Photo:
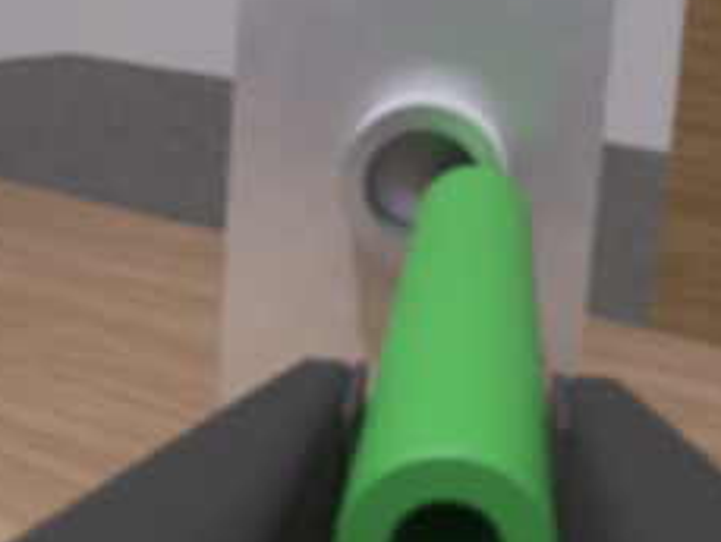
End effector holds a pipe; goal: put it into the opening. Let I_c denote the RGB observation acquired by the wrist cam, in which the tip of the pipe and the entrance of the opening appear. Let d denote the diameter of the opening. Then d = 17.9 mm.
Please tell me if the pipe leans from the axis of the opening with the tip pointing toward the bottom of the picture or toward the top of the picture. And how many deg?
Down, 1°
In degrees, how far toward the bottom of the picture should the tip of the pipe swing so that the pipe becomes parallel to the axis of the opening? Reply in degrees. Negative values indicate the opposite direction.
-1
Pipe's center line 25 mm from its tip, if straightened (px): (471, 260)
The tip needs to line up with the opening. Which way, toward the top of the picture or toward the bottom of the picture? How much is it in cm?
Up, 0.49 cm
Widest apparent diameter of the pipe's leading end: 114 px
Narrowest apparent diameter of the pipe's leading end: 111 px
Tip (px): (473, 222)
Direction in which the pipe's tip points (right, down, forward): [0.01, -0.21, 0.98]
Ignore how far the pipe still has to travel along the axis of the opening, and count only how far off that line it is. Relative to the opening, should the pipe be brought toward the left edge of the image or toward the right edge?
It should be brought toward the left edge.
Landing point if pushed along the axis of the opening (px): (473, 220)
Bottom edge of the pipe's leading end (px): (473, 277)
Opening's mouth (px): (422, 187)
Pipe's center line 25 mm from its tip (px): (470, 258)
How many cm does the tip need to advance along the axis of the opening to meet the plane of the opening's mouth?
Hard to tell from nearly end-on: roughly 0.00 to 0.80 cm. A look from the side would help.
